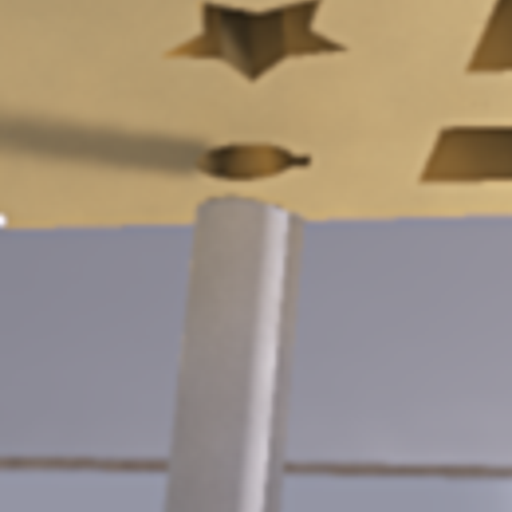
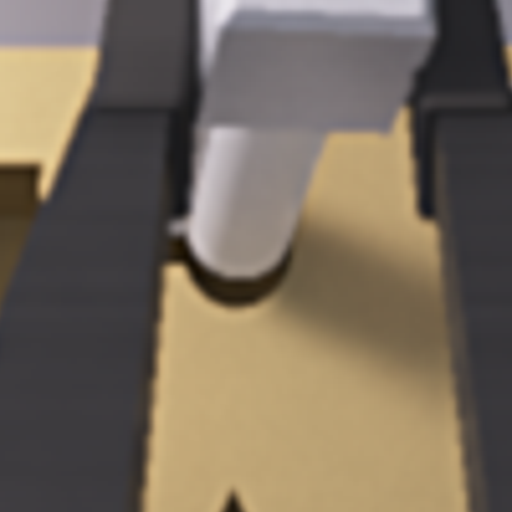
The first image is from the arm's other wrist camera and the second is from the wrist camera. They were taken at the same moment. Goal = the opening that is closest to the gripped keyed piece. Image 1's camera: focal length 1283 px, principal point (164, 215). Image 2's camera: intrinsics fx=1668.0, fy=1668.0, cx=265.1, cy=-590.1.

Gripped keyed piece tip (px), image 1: (242, 208)
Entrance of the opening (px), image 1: (245, 162)
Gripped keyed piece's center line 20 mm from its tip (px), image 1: (226, 380)
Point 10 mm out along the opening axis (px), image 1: (249, 244)
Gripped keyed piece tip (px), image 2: (239, 222)
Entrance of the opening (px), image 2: (236, 247)
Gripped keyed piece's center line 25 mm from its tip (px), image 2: (263, 139)
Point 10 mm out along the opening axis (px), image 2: (232, 224)
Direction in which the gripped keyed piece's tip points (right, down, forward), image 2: [-0.10, 0.67, 0.74]
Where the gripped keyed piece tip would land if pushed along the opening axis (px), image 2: (241, 234)
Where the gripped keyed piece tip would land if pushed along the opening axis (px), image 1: (240, 166)
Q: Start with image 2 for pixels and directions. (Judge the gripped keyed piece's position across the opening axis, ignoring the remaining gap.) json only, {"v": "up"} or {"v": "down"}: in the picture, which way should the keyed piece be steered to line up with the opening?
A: {"v": "down"}
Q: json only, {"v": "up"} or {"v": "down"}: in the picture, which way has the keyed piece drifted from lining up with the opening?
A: {"v": "up"}
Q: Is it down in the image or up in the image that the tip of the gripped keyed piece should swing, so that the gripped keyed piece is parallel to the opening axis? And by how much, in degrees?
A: 3 degrees up
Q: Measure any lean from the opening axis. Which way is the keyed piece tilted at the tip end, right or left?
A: Left
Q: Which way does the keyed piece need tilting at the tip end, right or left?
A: Right
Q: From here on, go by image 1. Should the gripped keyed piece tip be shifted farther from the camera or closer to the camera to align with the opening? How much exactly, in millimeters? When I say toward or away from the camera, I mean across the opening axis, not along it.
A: 1.2 mm closer
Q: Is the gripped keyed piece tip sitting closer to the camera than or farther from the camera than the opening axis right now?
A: Farther
